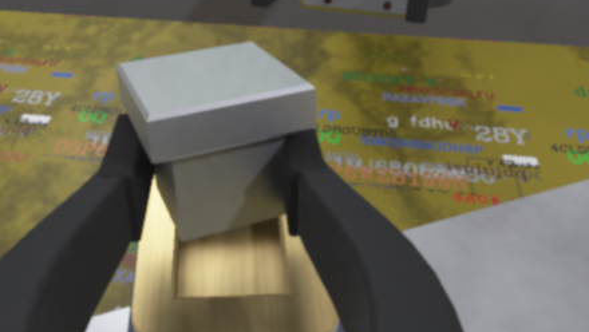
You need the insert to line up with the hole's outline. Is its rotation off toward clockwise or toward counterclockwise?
It's off toward counterclockwise.
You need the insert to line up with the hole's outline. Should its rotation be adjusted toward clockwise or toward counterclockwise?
It should be adjusted toward clockwise.
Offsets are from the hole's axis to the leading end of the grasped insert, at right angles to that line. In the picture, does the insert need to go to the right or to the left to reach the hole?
It needs to go to the right.
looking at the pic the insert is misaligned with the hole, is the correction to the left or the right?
to the right
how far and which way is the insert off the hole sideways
2.0 mm left
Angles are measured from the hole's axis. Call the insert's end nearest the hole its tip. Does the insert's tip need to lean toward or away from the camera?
It needs to lean away from the camera.
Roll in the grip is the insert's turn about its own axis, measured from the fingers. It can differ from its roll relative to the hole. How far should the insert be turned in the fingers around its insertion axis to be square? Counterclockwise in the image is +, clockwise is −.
-19.1°
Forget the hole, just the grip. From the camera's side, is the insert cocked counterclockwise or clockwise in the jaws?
counterclockwise
